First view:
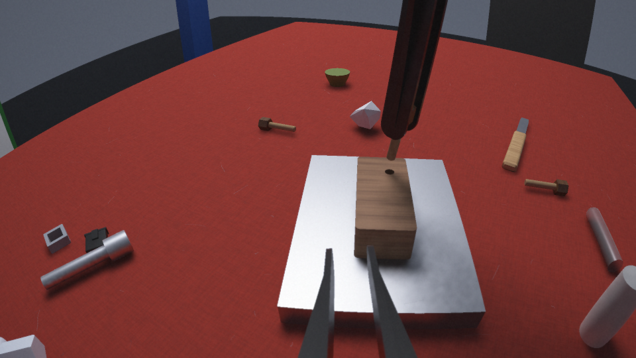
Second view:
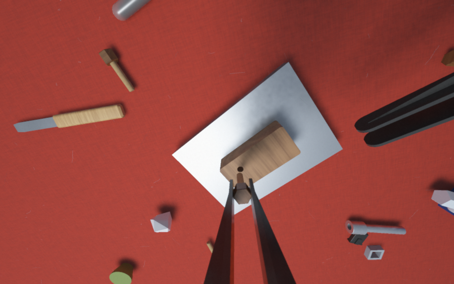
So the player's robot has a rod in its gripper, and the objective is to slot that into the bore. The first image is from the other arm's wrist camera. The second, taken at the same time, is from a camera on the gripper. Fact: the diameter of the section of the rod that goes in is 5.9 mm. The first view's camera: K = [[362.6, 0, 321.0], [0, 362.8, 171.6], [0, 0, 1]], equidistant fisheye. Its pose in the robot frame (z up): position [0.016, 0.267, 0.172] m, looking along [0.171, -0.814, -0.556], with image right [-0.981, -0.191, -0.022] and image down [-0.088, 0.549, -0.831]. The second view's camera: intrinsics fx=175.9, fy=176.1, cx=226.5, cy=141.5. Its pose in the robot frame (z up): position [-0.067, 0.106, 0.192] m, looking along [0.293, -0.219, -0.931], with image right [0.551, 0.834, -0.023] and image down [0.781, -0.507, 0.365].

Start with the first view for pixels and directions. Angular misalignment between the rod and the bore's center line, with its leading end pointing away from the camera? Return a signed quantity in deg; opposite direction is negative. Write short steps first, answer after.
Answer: Leading end at x=390, y=158
10 mm back along its center line: x=394, y=146
If it were straight, that would be at x=391, y=145
The difference has a component of 0.8 px nearer to the camera
At about 0.77 px/mm, that's 0.8 / 0.77 = 1.0 mm
Its back end leans asin(1.0 / 10) = 6° that way, so its leading end points further from the camera
So: 6

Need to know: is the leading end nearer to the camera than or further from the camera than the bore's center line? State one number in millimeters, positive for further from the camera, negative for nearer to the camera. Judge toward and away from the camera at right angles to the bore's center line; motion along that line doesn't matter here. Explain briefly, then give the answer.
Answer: The first view: leading end at x=390, y=158, bore at x=389, y=171
The second view: leading end at x=239, y=175, bore at x=240, y=169
Let g be the gap along the axis, d the offset away from the first view's camera, and s the offset to the right in the first view
s ≈ -0.2 mm
In the first view it looks 8.7 mm out along the axis: 0.84 g + 0.55 d = 8.7
In the second view it looks -1.2 mm across the axis (right is positive): -0.9 d - 0.44 s = -1.2
Solving: g = 9.4 mm, d = 1.4 mm
So: 1.4
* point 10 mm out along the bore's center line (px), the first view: x=390, y=158
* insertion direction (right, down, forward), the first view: [0.02, 0.83, 0.56]
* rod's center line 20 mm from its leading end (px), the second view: x=240, y=184
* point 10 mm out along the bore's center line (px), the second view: x=240, y=174
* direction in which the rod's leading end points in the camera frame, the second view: [0.02, -0.19, 0.98]
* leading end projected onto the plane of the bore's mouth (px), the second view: x=239, y=170
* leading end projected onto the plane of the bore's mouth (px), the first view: x=389, y=170
